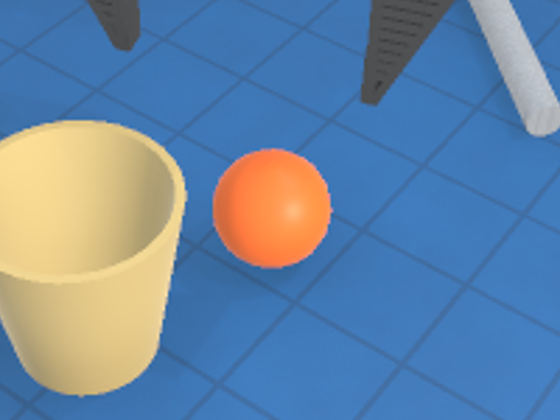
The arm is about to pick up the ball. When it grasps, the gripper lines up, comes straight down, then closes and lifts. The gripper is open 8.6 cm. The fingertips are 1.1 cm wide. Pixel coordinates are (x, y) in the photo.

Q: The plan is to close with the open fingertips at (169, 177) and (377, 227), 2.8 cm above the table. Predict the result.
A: It's held firmly, and lifts cleanly.
